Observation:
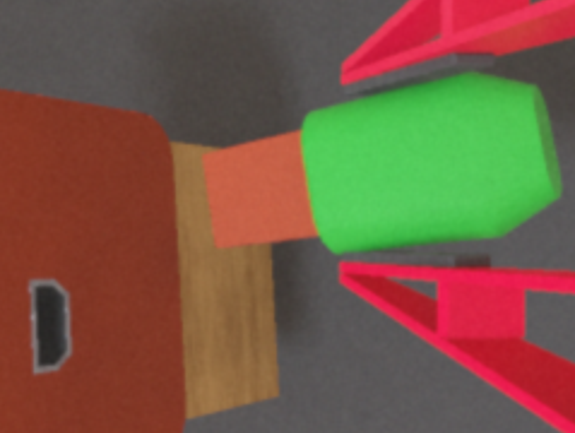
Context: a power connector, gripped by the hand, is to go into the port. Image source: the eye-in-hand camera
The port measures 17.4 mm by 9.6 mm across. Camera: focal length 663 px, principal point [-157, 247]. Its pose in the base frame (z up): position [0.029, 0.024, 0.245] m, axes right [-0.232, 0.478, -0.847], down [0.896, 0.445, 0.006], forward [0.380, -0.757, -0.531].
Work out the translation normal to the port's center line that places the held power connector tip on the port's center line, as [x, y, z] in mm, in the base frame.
[20.5, 11.5, 8.2]
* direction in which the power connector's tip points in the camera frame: [-0.57, 0.14, 0.81]
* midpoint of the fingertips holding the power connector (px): [359, 173]

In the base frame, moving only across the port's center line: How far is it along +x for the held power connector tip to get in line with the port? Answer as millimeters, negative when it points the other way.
20.5
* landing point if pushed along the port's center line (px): [71, 217]

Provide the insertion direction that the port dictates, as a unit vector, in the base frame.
[0.49, -0.87, 0.00]

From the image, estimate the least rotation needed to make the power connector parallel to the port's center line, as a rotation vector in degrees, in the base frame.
[3, 1, -5]

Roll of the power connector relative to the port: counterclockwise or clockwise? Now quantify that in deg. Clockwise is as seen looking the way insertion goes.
0°

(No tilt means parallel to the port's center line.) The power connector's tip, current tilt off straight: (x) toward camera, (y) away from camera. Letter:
x

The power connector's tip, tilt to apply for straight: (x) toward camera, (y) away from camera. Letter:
y
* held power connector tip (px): [220, 201]

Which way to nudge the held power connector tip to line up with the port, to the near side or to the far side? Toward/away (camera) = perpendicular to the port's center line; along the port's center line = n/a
near side
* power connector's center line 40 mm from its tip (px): [527, 144]

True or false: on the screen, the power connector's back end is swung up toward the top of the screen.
True
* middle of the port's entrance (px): [51, 325]

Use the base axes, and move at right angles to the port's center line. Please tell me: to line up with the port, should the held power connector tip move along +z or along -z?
+z
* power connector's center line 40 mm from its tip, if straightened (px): [526, 168]
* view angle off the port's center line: 49°
